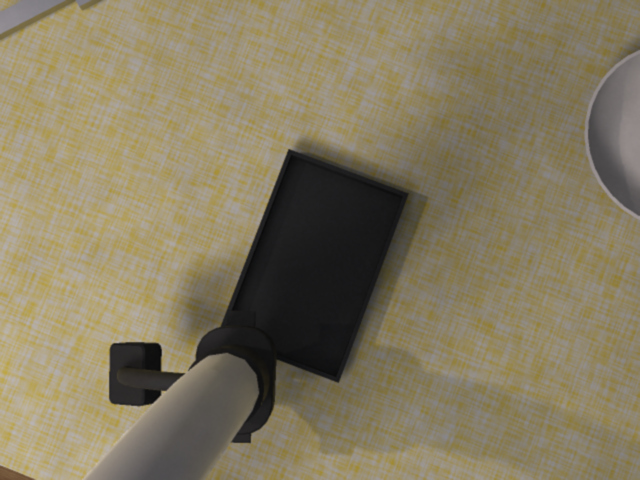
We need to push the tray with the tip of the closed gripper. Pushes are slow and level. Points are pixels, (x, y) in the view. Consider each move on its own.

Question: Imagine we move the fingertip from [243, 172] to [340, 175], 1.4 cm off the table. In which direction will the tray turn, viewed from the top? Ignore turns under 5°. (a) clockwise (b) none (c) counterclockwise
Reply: a

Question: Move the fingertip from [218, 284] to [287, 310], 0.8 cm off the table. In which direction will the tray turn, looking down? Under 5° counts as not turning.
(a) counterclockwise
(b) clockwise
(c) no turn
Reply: a

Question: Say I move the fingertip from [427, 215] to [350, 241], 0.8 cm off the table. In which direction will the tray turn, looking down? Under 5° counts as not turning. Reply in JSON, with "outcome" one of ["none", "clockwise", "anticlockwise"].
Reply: {"outcome": "anticlockwise"}

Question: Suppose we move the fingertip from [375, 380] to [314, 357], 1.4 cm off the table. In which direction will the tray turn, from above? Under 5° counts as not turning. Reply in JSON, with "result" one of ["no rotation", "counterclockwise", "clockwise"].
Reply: {"result": "clockwise"}

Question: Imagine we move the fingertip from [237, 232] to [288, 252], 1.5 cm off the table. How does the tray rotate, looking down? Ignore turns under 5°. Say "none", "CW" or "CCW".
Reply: none

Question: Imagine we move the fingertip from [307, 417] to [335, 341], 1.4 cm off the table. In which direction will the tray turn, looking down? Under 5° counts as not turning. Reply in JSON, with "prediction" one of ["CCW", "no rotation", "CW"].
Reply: {"prediction": "CCW"}

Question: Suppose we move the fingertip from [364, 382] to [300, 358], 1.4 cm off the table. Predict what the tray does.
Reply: It slides, and turns clockwise by about 15° (seen from above).

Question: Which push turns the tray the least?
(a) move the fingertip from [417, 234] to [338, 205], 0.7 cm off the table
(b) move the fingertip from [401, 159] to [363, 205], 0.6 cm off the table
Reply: (b)
